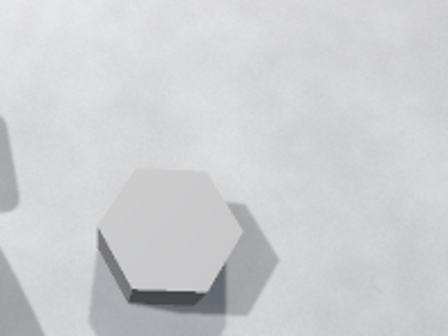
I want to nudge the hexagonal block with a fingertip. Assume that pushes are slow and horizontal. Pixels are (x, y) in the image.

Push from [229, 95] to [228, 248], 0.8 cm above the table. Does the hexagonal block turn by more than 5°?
Yes
